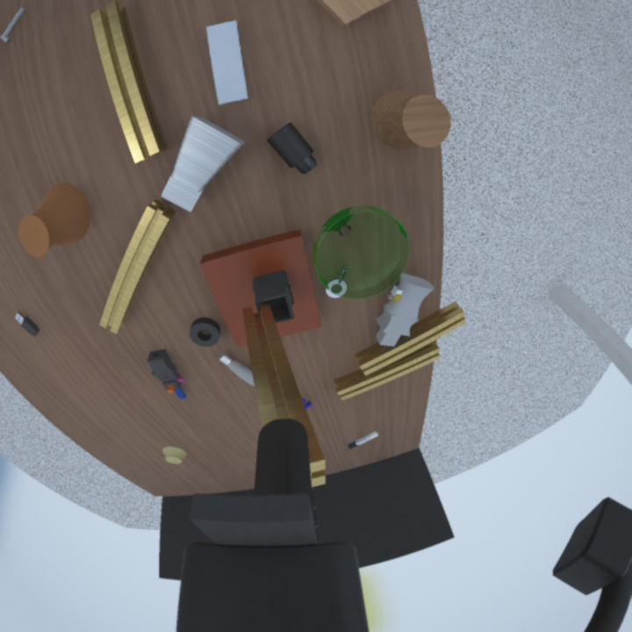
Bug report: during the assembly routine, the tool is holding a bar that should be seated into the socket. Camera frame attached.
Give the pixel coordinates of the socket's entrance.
(275, 310)
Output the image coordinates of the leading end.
(257, 317)
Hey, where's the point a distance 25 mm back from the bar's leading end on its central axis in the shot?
(261, 335)
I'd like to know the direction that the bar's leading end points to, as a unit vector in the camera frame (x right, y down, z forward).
[-0.28, -0.47, 0.84]
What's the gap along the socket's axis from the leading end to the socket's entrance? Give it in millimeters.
4.4 mm
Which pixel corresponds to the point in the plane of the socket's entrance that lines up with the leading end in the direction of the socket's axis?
(257, 314)
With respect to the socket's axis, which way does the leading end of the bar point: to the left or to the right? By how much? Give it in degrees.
7° left
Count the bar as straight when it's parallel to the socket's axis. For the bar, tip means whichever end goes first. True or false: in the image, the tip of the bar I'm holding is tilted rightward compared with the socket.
False
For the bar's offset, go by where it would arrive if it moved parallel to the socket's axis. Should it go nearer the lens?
Yes
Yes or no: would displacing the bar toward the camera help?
Yes
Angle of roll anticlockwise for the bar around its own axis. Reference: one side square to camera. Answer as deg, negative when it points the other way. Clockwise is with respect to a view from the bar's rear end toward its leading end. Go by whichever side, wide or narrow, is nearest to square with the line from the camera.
-4
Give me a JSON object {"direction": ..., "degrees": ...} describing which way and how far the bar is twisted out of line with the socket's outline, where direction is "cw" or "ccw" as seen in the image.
{"direction": "cw", "degrees": 10}
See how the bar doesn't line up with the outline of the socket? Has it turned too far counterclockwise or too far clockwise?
clockwise
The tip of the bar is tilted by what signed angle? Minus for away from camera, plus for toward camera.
-8°
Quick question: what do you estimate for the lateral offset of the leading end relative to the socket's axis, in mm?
13.8
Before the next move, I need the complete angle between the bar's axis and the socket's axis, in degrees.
11
